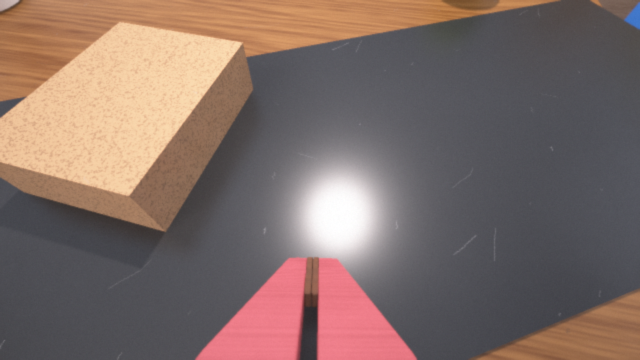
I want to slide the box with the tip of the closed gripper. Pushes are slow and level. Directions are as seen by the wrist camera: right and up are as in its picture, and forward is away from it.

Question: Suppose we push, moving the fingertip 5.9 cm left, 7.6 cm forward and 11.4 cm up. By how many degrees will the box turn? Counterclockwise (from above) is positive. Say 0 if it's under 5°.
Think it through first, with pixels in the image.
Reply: The push goes from (313, 262) to (226, 59).
In the image, it goes mostly up.
The center of mass is at (139, 113). Projected to the push's height, it's at (145, 121).
The push's line passes right of the center of mass.
Pushing up, right of the center of mass, turns it counterclockwise.
Answer: 27

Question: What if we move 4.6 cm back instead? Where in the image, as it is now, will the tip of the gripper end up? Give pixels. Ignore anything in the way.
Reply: (308, 314)
